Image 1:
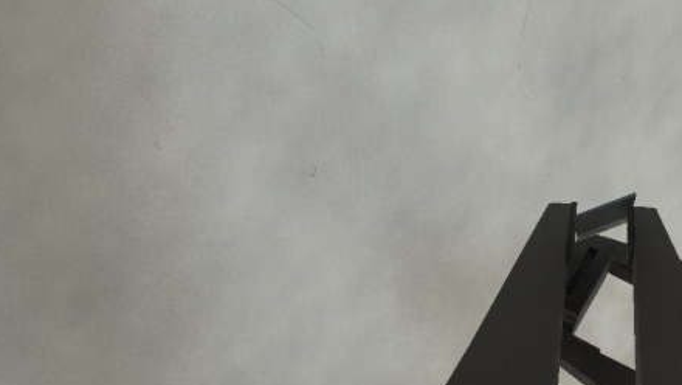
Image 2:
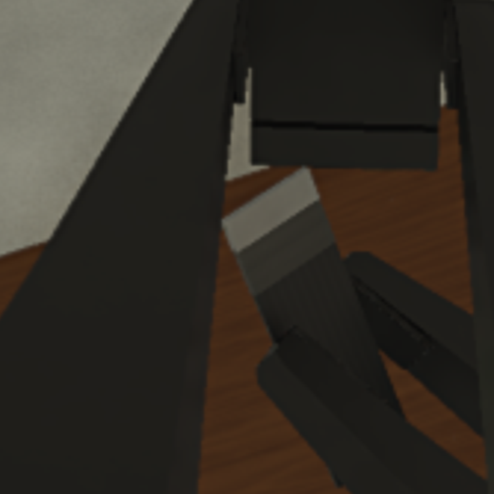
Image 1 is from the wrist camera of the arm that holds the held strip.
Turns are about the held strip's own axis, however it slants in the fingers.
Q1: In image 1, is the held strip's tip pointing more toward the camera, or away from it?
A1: away

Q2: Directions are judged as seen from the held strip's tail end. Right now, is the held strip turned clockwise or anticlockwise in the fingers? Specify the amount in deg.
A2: anticlockwise, 24°

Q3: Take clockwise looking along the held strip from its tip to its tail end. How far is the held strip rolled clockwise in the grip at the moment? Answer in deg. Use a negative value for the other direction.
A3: 24
